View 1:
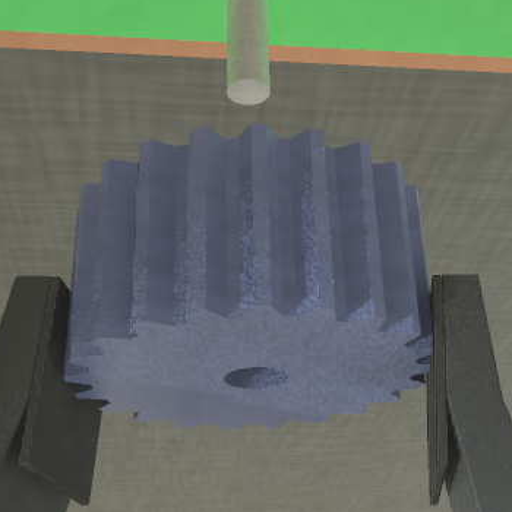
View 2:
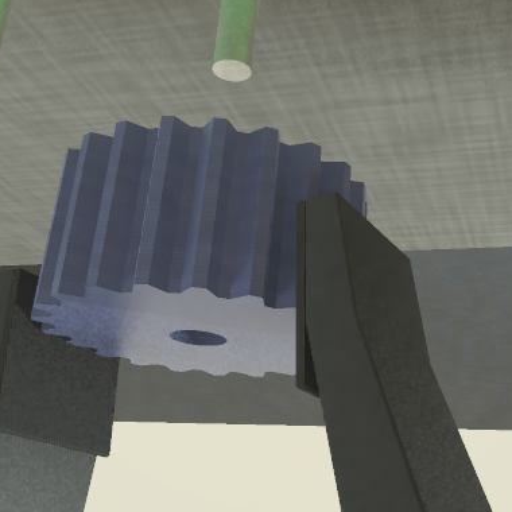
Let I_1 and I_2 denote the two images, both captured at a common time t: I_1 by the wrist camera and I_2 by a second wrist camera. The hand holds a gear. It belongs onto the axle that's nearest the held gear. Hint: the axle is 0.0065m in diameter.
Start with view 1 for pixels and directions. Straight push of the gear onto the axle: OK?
Yes. It's lined up and straight, so guide it straight on.
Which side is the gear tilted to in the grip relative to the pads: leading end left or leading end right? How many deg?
5° left
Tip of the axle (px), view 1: (248, 92)
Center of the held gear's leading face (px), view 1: (252, 218)
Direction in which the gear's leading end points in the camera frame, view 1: [-0.08, -0.88, 0.47]
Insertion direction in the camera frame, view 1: [-0.08, -0.88, 0.47]
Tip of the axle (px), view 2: (231, 70)
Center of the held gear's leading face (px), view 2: (216, 192)
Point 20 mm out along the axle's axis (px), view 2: (218, 180)
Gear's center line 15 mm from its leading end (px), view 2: (204, 284)
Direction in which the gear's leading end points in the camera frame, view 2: [0.07, -0.90, 0.43]
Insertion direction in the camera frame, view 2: [0.07, -0.90, 0.43]
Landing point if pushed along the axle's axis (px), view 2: (231, 72)
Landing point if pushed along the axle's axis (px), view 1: (250, 90)
